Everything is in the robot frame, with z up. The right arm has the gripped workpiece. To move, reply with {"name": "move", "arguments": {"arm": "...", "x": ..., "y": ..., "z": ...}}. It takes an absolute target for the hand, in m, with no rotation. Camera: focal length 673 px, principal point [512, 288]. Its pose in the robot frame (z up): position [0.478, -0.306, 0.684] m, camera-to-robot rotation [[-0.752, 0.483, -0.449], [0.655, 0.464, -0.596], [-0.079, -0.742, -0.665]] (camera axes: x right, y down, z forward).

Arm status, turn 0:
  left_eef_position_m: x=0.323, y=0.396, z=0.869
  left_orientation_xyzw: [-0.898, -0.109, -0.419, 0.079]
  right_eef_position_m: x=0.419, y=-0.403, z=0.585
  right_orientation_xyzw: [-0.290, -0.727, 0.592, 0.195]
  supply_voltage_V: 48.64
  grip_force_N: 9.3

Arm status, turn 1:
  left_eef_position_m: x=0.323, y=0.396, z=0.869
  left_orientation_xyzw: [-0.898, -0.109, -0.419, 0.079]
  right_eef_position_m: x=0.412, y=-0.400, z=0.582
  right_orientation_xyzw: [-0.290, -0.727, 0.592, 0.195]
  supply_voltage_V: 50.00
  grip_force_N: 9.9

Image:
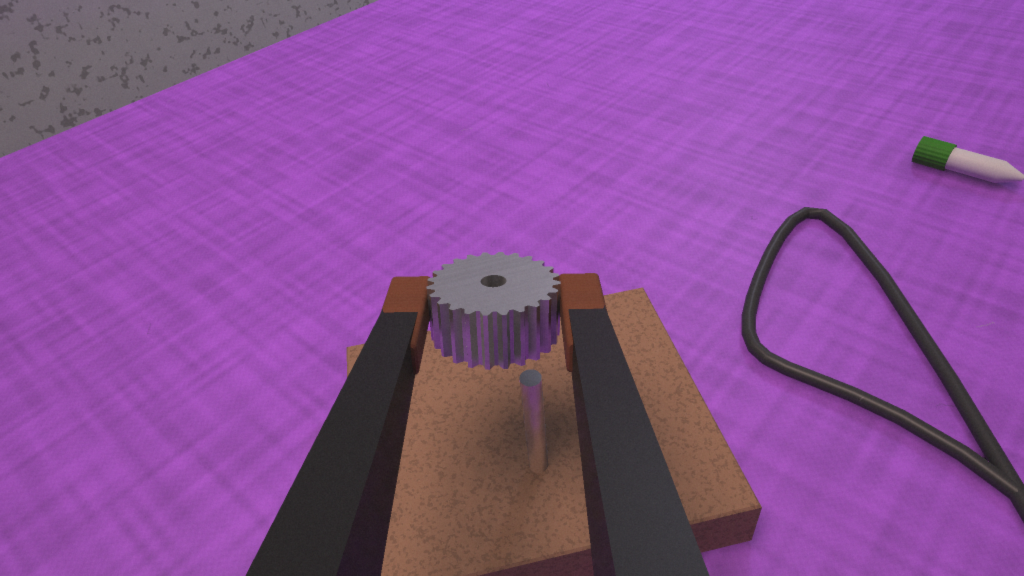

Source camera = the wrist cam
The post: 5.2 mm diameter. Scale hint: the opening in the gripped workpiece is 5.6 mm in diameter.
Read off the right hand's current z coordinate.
0.582 m
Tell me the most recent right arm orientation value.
[-0.290, -0.727, 0.592, 0.195]
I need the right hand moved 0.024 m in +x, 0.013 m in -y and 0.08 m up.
{"name": "move", "arguments": {"arm": "right", "x": 0.436, "y": -0.413, "z": 0.662}}
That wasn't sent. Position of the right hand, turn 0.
x=0.419, y=-0.403, z=0.585
